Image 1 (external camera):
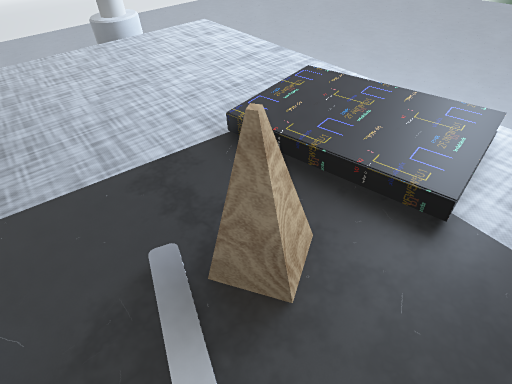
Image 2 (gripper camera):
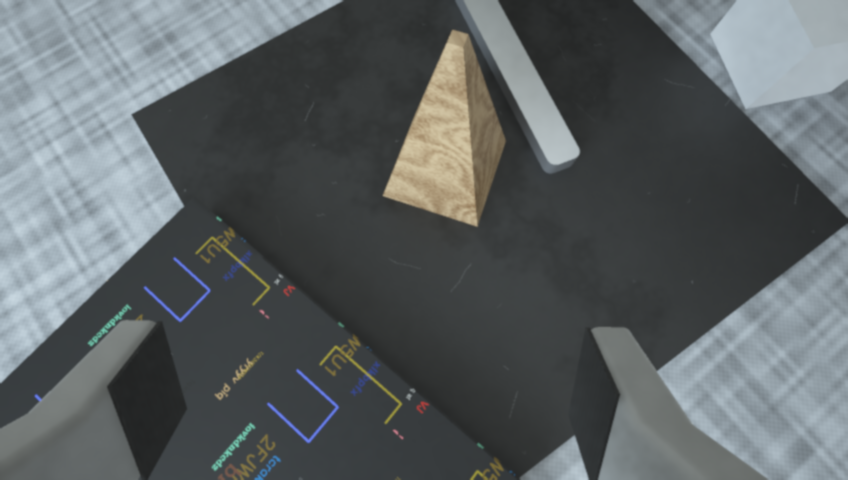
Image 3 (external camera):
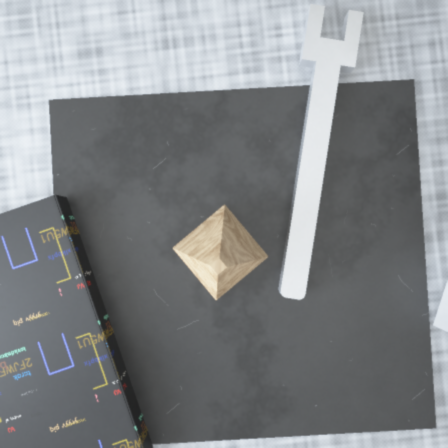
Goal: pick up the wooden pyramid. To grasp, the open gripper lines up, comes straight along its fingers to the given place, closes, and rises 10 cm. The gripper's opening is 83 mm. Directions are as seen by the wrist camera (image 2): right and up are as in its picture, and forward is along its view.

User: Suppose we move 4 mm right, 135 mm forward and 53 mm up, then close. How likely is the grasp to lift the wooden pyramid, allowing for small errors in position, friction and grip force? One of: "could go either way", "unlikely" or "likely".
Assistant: unlikely

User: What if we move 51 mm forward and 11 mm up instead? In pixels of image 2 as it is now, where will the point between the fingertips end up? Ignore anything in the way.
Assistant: (391, 290)

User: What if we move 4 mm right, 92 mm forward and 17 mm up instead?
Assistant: (408, 266)

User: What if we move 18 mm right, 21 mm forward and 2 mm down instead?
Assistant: (457, 356)

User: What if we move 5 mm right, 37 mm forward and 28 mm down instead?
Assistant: (407, 435)
